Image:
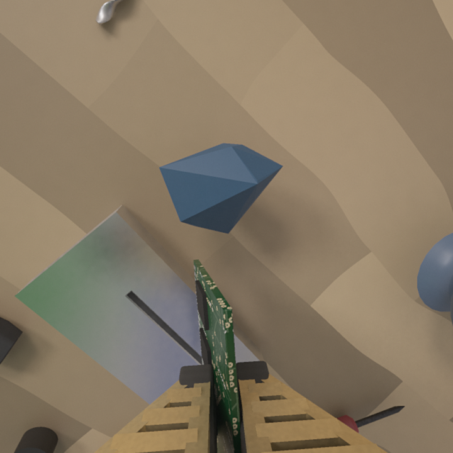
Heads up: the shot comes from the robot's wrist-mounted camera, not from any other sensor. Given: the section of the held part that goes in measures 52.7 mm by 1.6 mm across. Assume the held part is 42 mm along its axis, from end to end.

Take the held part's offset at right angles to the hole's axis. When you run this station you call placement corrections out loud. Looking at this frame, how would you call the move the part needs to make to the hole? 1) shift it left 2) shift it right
1
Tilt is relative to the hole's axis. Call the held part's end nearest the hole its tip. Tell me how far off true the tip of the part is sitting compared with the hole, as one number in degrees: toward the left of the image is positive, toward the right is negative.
5°
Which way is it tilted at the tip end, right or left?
left
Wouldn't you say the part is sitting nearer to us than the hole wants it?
Yes
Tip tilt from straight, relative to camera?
10° away from the camera.
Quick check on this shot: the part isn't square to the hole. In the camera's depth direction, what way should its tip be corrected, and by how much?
Toward the camera, 10°
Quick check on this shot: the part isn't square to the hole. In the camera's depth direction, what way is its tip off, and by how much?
Away from the camera, 10°
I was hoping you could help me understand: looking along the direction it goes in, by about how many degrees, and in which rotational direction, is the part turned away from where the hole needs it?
36° clockwise
